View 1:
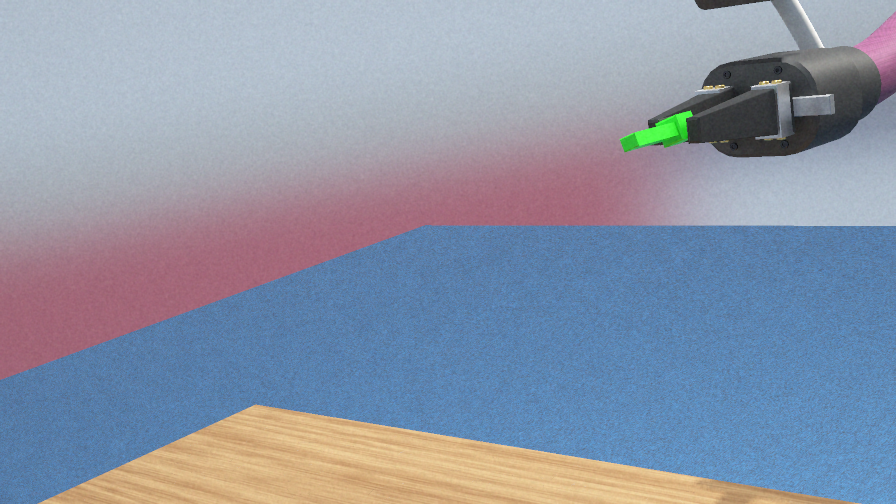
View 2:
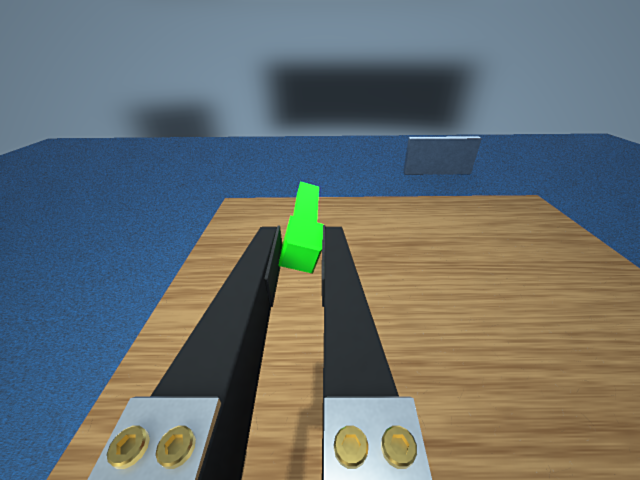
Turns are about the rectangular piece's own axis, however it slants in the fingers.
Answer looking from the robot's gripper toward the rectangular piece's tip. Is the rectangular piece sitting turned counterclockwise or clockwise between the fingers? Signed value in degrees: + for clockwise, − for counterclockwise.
18
